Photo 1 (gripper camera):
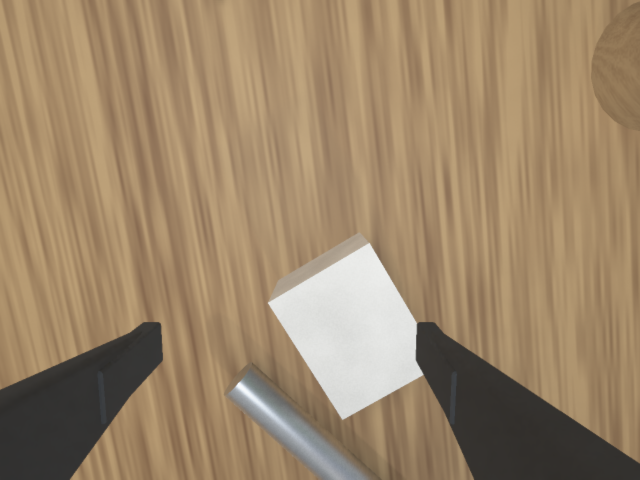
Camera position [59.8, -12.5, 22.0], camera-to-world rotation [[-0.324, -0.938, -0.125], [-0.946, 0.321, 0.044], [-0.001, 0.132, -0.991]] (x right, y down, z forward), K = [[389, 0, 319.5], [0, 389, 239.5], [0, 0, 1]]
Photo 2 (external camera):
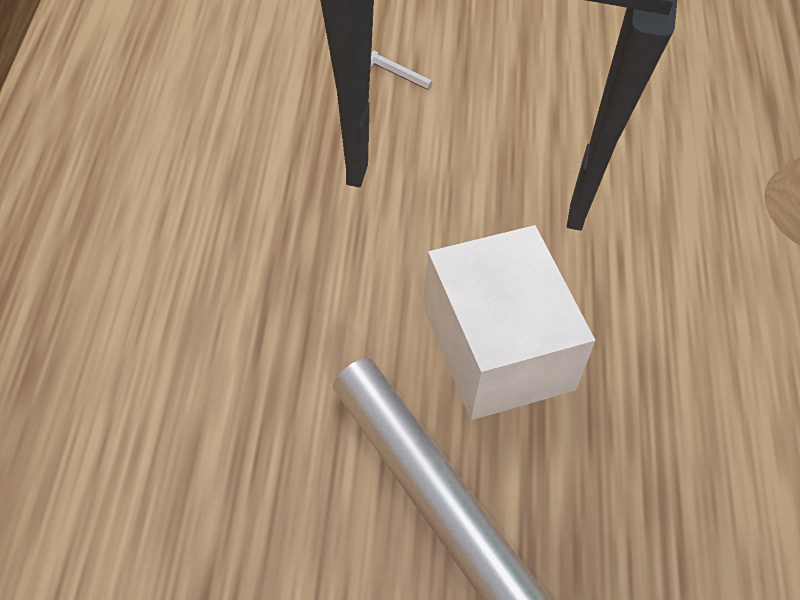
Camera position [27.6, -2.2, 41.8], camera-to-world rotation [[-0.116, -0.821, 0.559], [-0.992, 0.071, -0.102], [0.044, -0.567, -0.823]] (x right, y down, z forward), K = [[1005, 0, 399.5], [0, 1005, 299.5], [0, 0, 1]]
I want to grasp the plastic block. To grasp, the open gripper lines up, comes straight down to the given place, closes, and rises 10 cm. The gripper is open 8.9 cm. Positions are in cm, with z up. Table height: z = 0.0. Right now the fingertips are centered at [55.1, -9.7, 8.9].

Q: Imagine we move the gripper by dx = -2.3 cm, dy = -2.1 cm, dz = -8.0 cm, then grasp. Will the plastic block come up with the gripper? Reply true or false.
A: true

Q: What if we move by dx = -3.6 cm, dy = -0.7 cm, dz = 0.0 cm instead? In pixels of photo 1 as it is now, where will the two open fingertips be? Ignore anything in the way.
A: [217, 424] and [463, 424]

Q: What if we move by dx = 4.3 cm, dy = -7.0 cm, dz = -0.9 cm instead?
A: [310, 160] and [563, 160]

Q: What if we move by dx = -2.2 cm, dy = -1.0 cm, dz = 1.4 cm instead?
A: [199, 409] and [475, 410]
